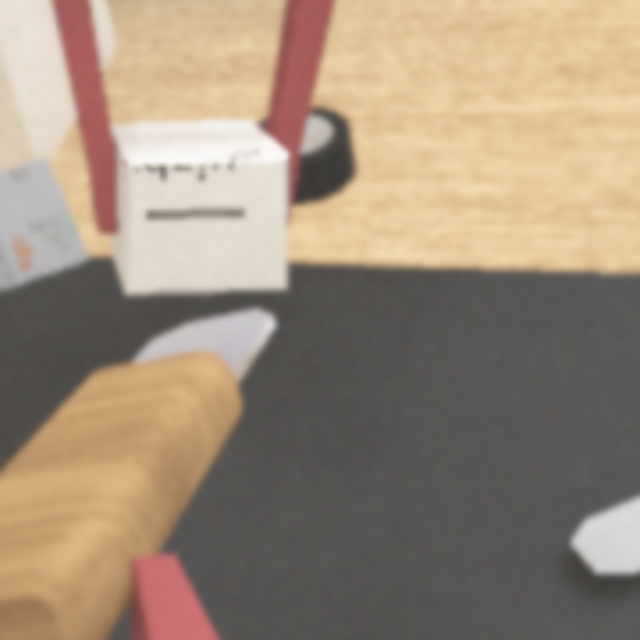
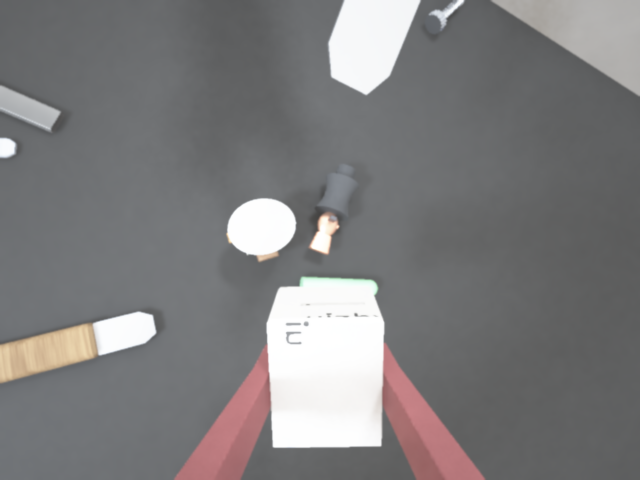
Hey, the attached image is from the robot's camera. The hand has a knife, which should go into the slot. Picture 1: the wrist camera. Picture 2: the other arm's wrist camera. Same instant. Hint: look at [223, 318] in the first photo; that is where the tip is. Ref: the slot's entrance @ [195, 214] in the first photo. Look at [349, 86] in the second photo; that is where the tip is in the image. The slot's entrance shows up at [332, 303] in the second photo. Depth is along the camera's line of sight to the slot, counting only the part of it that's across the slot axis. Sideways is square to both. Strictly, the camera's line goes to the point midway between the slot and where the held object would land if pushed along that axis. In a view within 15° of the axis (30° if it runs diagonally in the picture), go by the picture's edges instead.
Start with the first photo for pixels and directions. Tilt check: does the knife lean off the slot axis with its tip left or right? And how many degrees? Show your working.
Tip at [223, 318]
50 mm back along its center line: [140, 427]
If it were straight, that would be at [285, 433]
The difference has a component of 122.7 px left
At about 7.21 px/mm, that's 122.7 / 7.21 = 17.0 mm
Its back end leans asin(17.0 / 50) = 20° that way, so its tip points right
=> right, 20 degrees
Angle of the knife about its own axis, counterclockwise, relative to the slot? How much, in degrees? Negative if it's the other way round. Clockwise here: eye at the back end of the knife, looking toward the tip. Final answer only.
18
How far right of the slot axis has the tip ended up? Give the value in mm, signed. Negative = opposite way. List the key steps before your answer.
Tip at [223, 318], slot at [195, 214]
Gap along the axis ≈ 71.5 mm
Pushed straight in, it lands at [169, 219]
Its miss has a component of 25.3 px left
Scale that way ≈ 4.44 px/mm
Offset = 25.3 / 4.44 = 5.7 mm
=> -5.7
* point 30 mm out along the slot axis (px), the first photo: [217, 248]
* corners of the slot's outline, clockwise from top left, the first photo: [146, 210], [245, 207], [245, 217], [146, 220]
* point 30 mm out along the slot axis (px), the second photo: [331, 218]
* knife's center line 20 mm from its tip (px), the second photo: [374, 20]
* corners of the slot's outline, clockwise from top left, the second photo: [300, 302], [364, 301], [365, 304], [300, 305]
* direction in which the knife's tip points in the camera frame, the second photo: [-0.37, 0.91, 0.19]
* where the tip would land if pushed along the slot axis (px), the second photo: [349, 302]
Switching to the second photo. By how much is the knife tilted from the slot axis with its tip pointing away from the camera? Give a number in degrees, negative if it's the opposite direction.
-1
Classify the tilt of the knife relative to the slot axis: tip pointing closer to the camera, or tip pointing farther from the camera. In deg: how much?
closer, 1 degree
